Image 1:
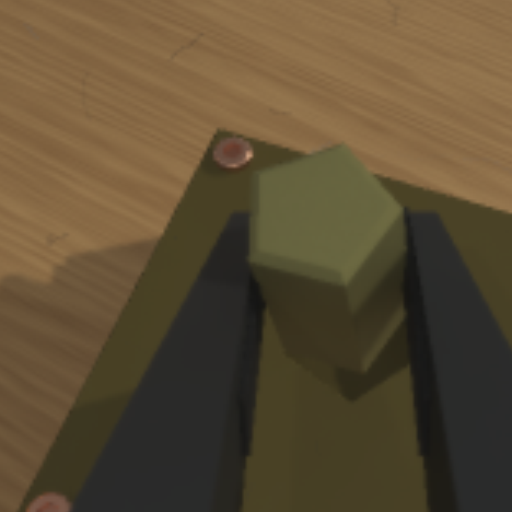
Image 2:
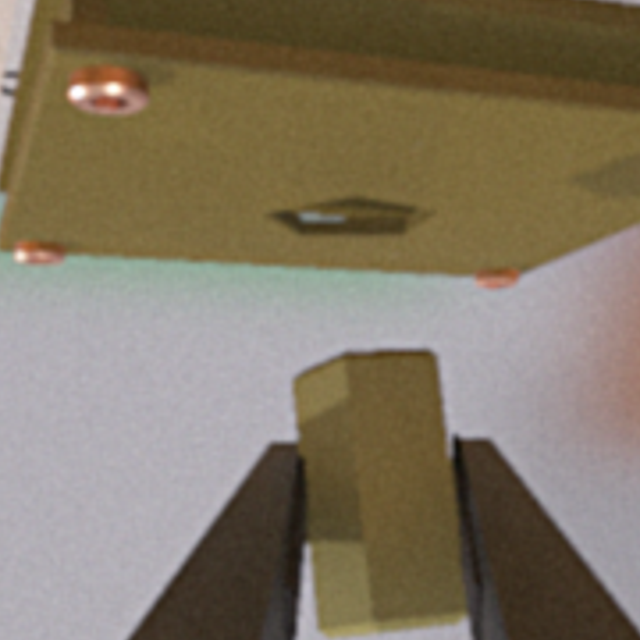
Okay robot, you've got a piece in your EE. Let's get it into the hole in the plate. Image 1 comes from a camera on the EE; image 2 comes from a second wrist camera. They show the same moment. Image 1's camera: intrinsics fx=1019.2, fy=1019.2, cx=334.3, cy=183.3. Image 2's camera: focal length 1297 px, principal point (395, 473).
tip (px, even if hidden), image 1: (342, 313)
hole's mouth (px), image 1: (352, 333)
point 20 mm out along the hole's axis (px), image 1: (353, 274)
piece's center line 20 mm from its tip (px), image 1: (328, 256)
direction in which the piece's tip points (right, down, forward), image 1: [0.09, 0.48, 0.87]
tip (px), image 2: (370, 362)
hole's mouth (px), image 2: (354, 220)
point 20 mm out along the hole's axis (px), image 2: (357, 373)
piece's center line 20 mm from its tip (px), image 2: (388, 521)
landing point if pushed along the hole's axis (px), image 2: (367, 208)
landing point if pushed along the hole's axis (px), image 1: (341, 368)
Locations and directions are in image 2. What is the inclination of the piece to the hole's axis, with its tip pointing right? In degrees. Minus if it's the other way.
-5
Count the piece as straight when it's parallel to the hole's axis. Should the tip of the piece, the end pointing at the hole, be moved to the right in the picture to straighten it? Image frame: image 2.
Yes
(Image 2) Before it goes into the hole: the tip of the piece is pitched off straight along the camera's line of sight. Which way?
Away from the lens
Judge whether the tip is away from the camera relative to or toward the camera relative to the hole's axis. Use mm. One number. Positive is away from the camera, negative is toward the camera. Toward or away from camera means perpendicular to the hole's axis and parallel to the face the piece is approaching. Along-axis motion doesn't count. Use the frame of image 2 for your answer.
-6
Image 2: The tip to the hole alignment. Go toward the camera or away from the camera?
away
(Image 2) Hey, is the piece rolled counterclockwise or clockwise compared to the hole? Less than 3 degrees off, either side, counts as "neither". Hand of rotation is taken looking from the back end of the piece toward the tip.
counterclockwise
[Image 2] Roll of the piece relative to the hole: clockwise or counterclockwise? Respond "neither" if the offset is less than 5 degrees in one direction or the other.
counterclockwise
